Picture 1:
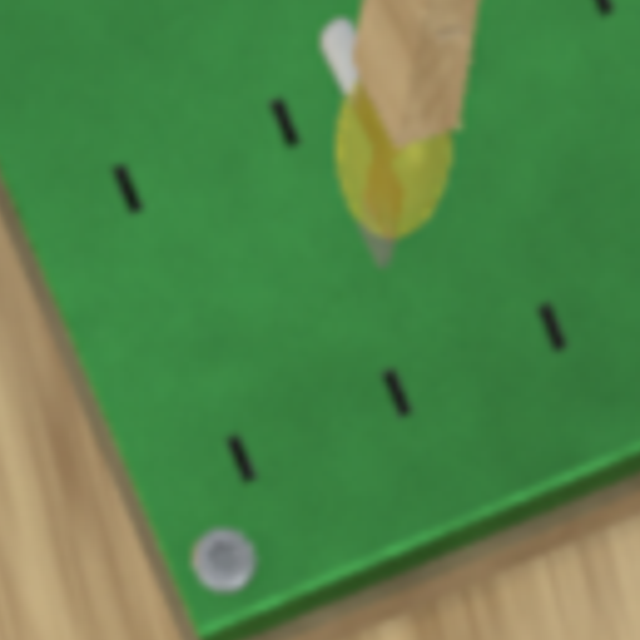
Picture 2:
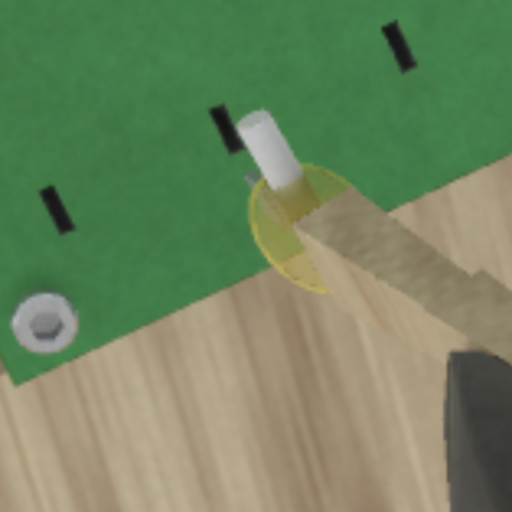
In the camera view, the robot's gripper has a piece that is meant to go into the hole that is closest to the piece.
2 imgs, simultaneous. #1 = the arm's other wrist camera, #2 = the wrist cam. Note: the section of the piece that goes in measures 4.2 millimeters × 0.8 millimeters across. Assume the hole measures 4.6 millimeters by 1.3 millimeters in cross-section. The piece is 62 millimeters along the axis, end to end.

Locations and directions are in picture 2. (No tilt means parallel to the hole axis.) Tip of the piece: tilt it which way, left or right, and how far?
8° to the right
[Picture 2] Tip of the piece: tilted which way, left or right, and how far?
8° to the left
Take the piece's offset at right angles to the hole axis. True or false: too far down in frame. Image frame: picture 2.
False
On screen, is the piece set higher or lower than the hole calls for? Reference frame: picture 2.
higher
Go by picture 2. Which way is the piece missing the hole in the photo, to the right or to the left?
It's missing it to the left.
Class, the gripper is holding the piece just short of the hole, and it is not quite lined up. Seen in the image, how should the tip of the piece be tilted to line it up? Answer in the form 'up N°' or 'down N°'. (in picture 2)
up 7°
